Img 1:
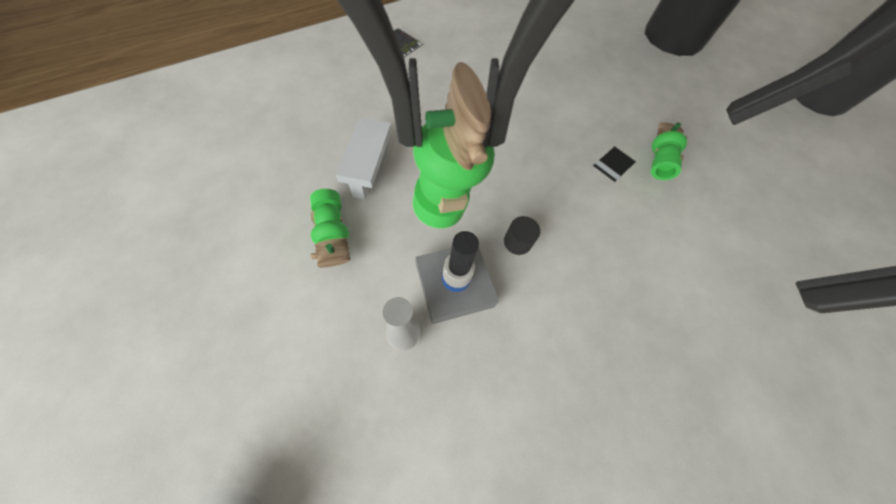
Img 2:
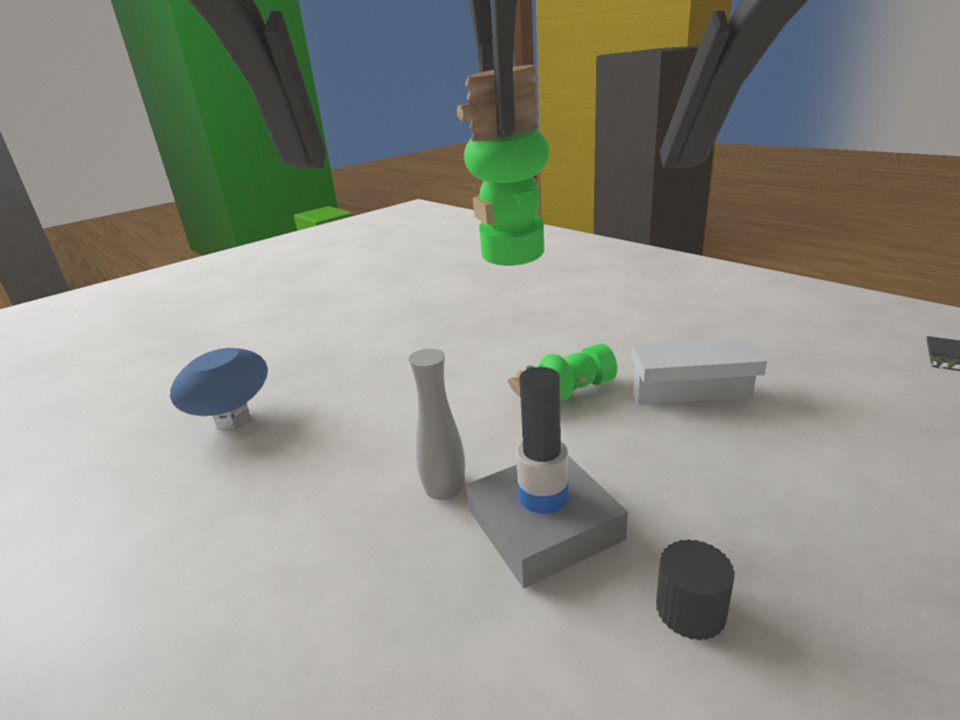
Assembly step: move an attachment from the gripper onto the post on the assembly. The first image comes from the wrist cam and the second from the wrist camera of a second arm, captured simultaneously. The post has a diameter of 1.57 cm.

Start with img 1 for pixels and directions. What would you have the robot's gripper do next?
Tilt the attachment's rear end 6° to the left, pivoting on its lower end. Shift the attachment 17.1 mm to the right and 7.1 mm further from the camera. Then slide it straight on.
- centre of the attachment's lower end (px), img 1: [438, 205]
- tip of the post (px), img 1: [465, 242]
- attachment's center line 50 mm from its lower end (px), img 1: [462, 123]
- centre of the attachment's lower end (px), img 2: [512, 252]
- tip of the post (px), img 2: [539, 376]
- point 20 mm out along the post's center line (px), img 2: [538, 330]
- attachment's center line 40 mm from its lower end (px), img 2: [505, 143]
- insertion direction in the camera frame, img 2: [0.08, 0.88, 0.47]
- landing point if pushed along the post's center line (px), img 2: [518, 357]
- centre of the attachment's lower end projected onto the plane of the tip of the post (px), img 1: [435, 248]
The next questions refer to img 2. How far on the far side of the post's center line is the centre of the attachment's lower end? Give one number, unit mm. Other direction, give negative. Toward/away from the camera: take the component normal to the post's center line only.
+16.6
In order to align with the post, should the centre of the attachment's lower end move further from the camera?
no
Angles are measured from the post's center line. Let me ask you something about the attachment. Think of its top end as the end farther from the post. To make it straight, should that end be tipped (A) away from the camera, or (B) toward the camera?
A
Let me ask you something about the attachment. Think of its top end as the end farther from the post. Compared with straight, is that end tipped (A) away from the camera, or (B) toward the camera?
B
